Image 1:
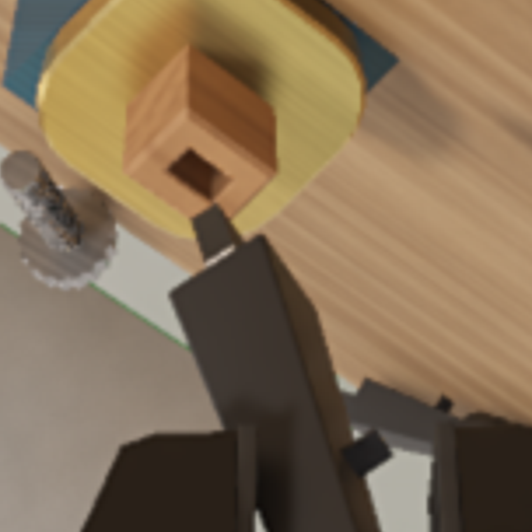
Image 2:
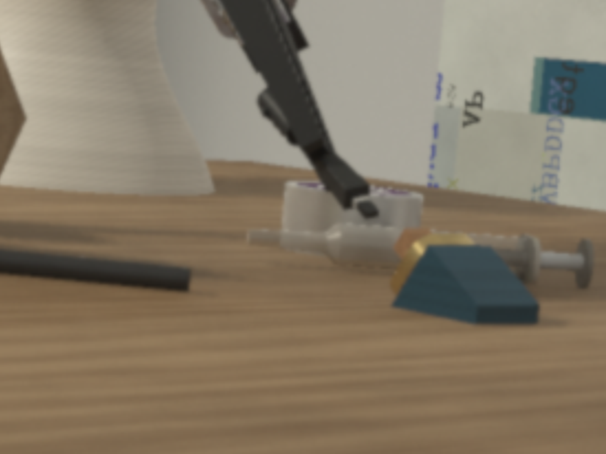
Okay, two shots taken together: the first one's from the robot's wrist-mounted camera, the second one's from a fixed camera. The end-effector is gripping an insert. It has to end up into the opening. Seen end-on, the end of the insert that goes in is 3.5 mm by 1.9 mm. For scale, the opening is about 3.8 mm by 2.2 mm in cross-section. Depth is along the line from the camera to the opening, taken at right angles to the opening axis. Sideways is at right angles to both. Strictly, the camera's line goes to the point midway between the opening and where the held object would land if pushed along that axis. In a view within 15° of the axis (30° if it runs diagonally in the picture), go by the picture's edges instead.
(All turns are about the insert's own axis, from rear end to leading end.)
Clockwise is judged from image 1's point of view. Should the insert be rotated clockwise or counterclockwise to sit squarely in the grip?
Clockwise
